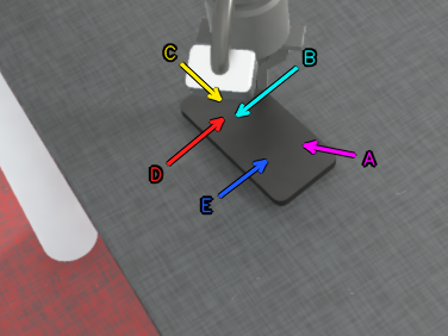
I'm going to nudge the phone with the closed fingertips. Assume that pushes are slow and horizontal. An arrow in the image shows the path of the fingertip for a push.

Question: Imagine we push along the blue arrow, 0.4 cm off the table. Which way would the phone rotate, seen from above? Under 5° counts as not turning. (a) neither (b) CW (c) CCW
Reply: c
